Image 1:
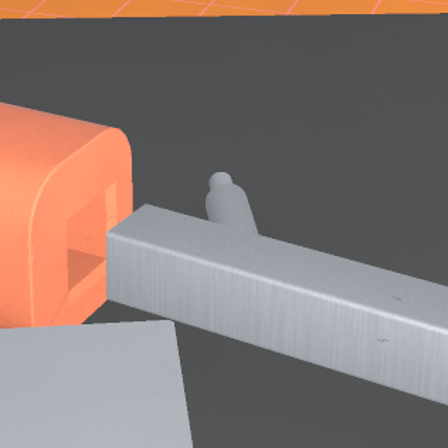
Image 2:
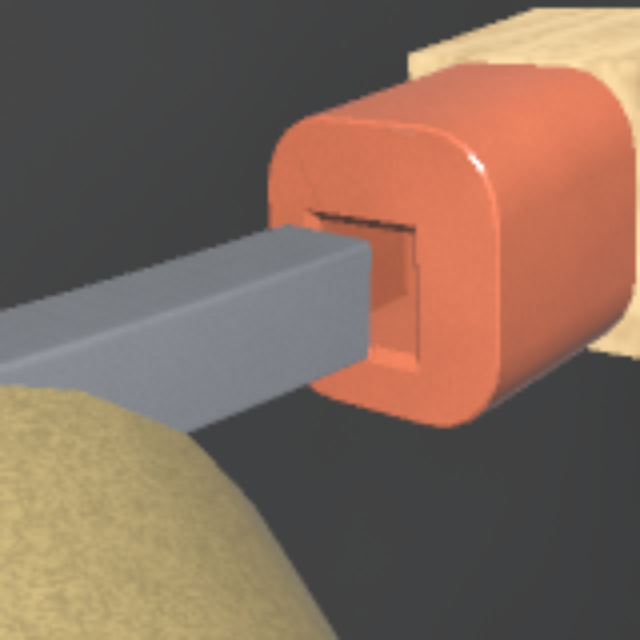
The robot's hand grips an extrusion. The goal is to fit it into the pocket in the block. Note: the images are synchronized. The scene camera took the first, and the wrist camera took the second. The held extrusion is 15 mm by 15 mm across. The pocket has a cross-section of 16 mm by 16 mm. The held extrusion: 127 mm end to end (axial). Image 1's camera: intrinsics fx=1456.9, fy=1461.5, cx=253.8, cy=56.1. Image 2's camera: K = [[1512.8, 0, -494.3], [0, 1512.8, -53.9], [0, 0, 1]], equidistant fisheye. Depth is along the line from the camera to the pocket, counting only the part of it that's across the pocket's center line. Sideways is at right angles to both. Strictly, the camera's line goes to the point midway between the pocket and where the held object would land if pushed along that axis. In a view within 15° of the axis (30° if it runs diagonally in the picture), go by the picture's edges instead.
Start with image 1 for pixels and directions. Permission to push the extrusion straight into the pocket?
Not yet. Tilt the extrusion's rear end 2° further from the camera, pivoting on its leading end. Shift the extrusion 4 mm further from the camera. Then slide it straight in.
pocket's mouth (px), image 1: (92, 243)
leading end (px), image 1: (127, 251)
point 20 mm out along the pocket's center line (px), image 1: (180, 266)
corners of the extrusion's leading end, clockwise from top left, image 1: (106, 232), (147, 202), (147, 269), (106, 301)
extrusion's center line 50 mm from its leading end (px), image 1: (360, 319)
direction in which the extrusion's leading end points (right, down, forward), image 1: [-0.88, -0.19, 0.43]
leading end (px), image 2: (324, 291)
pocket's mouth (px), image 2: (360, 289)
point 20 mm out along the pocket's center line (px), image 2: (257, 337)
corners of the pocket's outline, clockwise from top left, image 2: (313, 222), (406, 237), (408, 359), (317, 338)
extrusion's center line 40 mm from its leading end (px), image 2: (82, 377)
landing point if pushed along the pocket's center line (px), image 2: (373, 268)
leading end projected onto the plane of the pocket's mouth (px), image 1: (84, 239)
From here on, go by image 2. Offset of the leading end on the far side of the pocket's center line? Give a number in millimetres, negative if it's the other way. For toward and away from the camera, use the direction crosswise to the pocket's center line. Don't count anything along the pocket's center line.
-3
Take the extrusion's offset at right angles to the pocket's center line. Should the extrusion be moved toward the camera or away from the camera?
away from the camera
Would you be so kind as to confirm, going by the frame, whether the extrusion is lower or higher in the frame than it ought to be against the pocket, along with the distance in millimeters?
Higher, 2 mm
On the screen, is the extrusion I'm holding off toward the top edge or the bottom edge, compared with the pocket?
top
